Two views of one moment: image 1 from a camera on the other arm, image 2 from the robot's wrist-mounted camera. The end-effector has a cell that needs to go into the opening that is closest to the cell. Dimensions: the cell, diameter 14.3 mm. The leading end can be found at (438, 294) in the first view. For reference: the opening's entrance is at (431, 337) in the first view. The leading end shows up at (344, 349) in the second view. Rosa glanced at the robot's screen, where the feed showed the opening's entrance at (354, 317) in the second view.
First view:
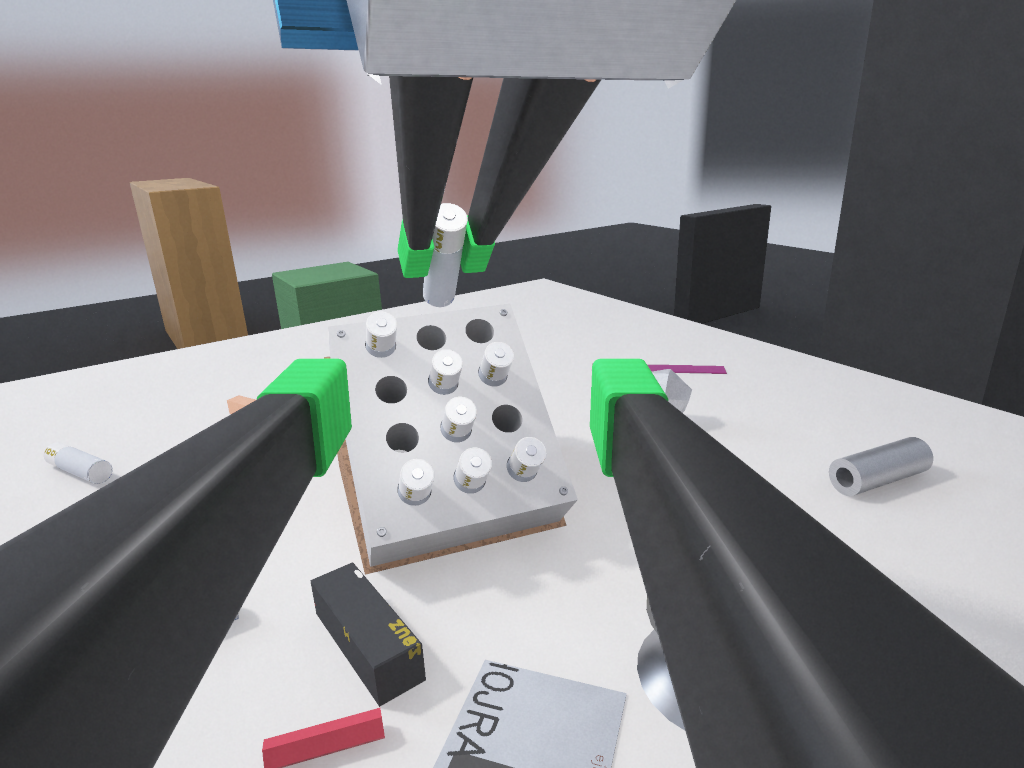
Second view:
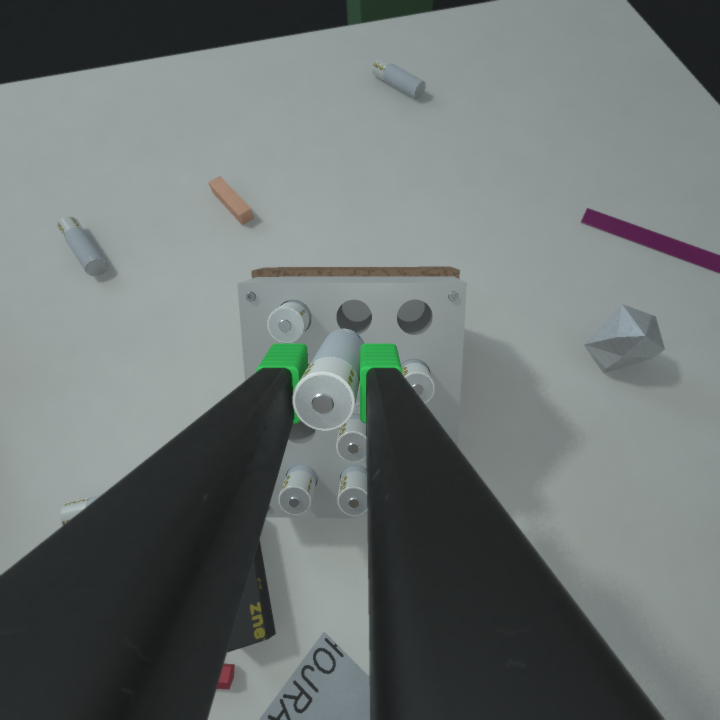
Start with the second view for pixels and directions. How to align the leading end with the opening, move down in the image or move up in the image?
up

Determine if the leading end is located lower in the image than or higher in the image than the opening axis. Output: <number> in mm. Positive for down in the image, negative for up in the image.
3.7

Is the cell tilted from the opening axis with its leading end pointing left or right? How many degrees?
right, 1°
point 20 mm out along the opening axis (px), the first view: (435, 314)
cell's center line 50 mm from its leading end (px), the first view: (449, 216)
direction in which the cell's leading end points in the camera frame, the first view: [-0.17, 0.48, 0.86]
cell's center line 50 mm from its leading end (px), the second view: (323, 402)
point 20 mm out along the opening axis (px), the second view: (351, 326)
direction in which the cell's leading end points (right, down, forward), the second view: [0.05, -0.26, 0.96]
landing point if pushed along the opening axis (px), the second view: (351, 326)
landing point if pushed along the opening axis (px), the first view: (430, 344)

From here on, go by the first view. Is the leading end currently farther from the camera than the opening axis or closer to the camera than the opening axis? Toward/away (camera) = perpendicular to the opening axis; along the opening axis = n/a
closer

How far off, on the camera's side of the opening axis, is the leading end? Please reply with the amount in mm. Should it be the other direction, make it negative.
3.9
